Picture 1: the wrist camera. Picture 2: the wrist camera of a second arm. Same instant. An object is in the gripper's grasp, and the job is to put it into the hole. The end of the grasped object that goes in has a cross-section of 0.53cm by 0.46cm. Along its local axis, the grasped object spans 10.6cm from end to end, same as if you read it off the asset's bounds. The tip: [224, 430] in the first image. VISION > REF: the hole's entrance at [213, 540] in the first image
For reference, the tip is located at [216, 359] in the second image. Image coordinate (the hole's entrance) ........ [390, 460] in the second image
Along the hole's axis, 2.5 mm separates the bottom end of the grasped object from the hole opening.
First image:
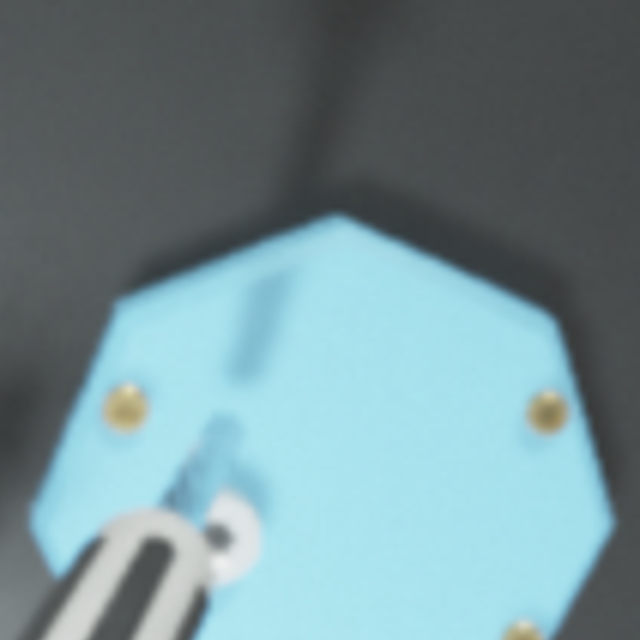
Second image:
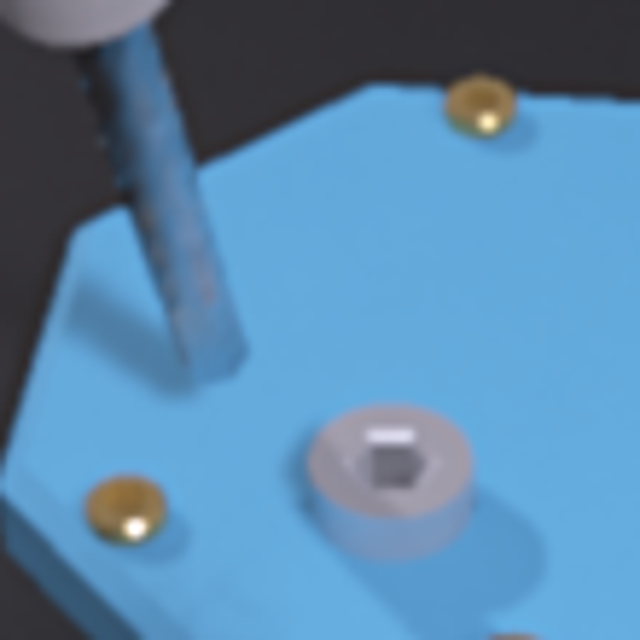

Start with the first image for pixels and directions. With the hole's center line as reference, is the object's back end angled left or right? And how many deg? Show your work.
Tip at [224, 430]
50 mm back along its center line: [137, 593]
If it were straight, that would be at [284, 596]
The difference has a component of 139.6 px left
At about 11.07 px/mm, that's 139.6 / 11.07 = 12.6 mm
Its back end leans asin(12.6 / 50) = 15° that way, so its tip points right
Final answer: 15° left
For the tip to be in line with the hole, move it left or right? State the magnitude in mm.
5.4 mm left
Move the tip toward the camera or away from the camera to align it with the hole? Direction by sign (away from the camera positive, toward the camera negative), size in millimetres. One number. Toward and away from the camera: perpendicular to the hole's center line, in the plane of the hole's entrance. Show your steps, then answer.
The first image: tip at [224, 430], hole at [213, 540]
The second image: tip at [216, 359], hole at [390, 460]
Let g be the gap along the axis, d the offset away from the first image's camera, and s the offset to the right in the first image
s ≈ 5.4 mm
In the first image it looks -12.5 mm out along the axis: 0.38 g + 0.92 d - 0.03 s = -12.5
In the second image it looks 7.7 mm out along the axis: 0.71 g - 0.16 d + 0.68 s = 7.7
Solving: g = 2.4 mm, d = -14.4 mm
Final answer: 14.4
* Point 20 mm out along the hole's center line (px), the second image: [387, 251]
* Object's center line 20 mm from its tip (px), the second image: [163, 199]
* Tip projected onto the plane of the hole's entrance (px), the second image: [217, 384]
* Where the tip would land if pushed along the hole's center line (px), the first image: [222, 424]
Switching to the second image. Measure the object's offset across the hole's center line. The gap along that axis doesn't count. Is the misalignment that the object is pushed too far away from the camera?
Yes
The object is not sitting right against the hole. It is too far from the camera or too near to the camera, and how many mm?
Too far from the camera, by 8.9 mm.
